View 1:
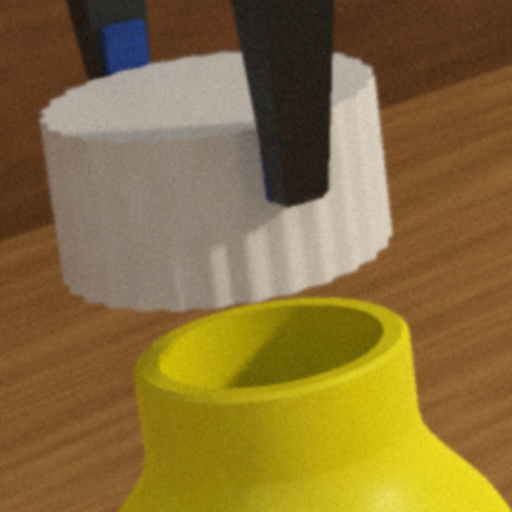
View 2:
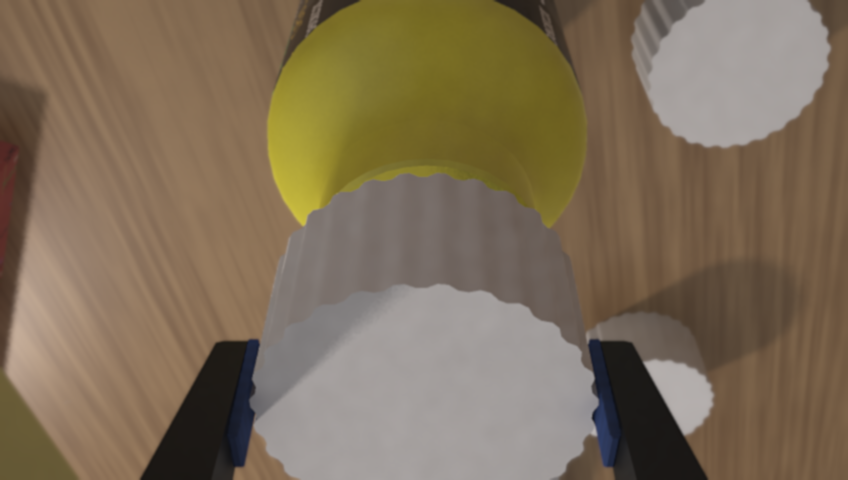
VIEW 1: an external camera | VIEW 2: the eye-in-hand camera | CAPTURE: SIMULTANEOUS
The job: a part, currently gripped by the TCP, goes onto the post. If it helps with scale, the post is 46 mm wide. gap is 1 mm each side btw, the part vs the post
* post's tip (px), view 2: (427, 258)
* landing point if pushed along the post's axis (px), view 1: (243, 354)
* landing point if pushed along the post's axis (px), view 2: (425, 236)
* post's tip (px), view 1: (272, 344)
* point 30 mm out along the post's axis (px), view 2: (427, 367)
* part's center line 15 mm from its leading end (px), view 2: (424, 357)
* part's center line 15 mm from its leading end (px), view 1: (218, 166)
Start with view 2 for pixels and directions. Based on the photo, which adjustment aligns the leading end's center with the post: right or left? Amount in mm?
0.4 mm right
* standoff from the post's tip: 18.2 mm
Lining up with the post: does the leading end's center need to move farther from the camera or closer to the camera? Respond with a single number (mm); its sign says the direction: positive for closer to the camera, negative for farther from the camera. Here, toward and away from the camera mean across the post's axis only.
-5.6
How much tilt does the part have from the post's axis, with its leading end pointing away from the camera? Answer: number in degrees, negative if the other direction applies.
0
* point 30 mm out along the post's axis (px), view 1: (250, 175)
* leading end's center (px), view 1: (229, 252)
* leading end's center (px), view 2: (425, 297)
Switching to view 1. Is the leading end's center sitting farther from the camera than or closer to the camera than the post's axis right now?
closer
